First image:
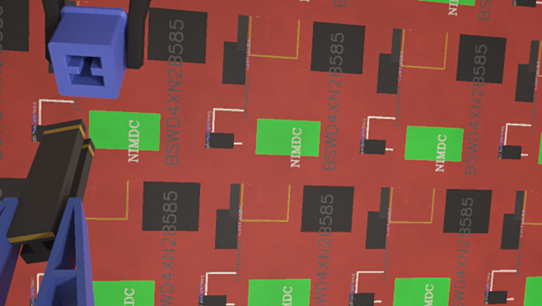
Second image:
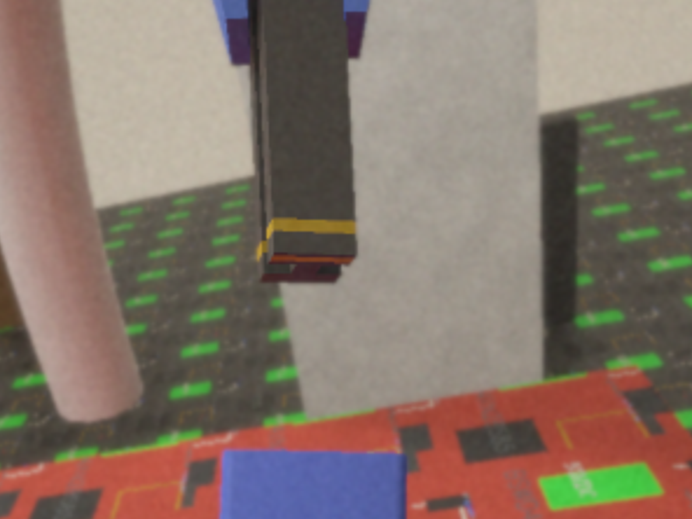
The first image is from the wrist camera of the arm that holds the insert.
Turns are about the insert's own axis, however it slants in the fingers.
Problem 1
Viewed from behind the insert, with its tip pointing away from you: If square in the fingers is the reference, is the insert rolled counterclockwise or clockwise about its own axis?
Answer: counterclockwise

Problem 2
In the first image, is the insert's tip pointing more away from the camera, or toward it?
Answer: away

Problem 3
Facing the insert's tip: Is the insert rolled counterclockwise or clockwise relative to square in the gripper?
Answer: clockwise
